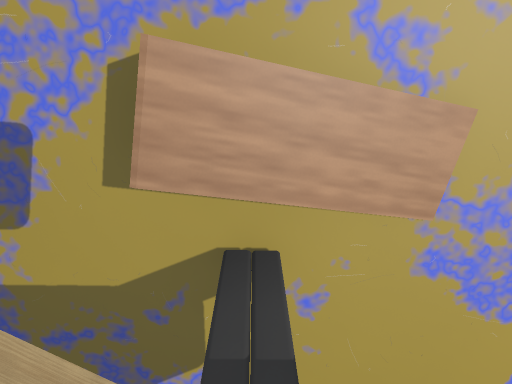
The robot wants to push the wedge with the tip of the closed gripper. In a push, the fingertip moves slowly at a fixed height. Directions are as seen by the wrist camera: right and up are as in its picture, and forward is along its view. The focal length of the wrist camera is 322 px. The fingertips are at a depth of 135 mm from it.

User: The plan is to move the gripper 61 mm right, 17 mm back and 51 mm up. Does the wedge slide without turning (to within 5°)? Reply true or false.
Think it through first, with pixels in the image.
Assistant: The push goes from (251, 264) to (418, 135).
In the image, it goes mostly right.
The center of mass is at (271, 134).
The push's line passes below the center of mass.
Pushing right, below the center of mass, turns it counterclockwise.
Answer: false
